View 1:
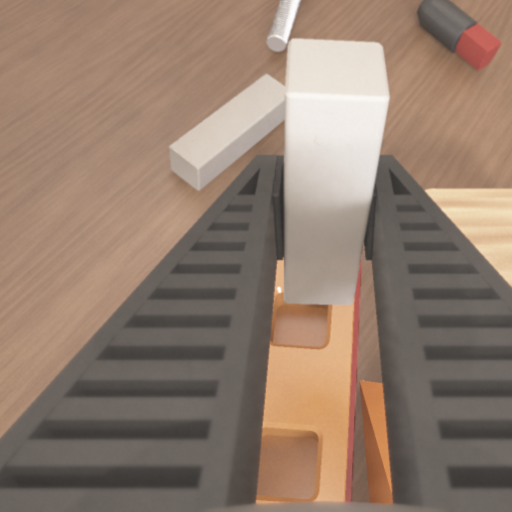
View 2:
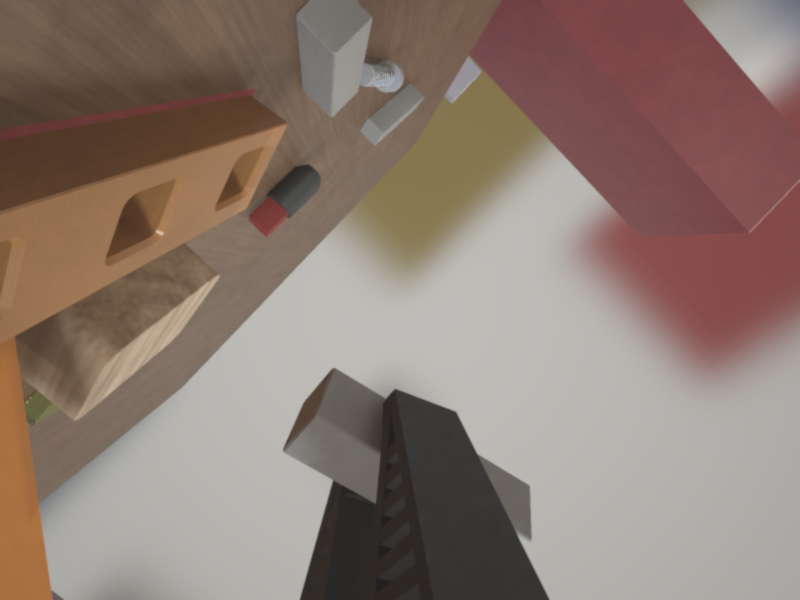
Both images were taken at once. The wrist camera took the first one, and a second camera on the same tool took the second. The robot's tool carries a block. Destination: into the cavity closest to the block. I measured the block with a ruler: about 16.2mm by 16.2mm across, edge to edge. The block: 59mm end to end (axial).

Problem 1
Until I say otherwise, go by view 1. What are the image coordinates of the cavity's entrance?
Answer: (299, 317)

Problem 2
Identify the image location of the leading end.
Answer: (318, 276)

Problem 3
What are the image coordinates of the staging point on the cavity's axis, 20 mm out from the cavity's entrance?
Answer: (297, 291)

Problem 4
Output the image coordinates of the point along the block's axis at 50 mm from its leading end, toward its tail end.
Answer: (332, 110)

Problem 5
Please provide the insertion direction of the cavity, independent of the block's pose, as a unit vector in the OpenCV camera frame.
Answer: [-0.01, 0.55, 0.84]

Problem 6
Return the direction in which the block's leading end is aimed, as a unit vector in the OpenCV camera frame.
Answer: [-0.06, 0.66, 0.75]

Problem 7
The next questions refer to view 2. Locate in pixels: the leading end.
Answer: (307, 408)

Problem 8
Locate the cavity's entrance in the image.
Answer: (146, 220)

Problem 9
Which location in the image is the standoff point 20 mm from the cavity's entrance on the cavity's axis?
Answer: (216, 269)

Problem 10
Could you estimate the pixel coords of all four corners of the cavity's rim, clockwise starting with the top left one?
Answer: (129, 199), (182, 179), (159, 237), (107, 264)

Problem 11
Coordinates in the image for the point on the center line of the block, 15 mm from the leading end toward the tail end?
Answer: (362, 440)

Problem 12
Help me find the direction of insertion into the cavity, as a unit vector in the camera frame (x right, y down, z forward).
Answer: [-0.81, -0.58, -0.05]

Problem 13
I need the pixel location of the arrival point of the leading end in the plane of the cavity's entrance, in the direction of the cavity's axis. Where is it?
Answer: (98, 263)

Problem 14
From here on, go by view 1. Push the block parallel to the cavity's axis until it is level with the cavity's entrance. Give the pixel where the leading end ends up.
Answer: (318, 355)

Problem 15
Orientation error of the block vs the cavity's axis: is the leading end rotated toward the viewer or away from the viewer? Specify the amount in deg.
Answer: Toward, 8 degrees

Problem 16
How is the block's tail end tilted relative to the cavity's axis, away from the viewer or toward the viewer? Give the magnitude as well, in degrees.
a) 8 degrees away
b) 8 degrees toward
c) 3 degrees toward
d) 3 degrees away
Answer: a

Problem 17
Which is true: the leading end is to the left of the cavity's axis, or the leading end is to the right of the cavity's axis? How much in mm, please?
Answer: Right, 5.7 mm

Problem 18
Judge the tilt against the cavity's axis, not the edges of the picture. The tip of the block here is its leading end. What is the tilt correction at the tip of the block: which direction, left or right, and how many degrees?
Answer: Right, 3°

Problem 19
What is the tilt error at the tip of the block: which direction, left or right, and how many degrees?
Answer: Left, 3°

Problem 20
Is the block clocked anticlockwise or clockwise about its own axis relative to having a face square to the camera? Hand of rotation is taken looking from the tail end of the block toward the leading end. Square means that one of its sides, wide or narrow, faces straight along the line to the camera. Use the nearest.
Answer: Anticlockwise

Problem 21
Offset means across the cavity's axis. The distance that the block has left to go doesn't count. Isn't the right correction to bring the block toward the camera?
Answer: No

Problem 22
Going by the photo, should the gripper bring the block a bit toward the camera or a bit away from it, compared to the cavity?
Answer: A bit away from the camera, 13.6 mm.

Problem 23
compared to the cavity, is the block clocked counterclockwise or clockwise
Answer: counterclockwise

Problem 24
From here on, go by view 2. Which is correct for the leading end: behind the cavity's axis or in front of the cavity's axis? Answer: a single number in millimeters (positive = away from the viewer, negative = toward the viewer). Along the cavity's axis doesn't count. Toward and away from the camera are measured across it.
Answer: -4.8

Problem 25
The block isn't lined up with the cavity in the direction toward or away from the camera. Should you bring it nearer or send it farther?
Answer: Farther
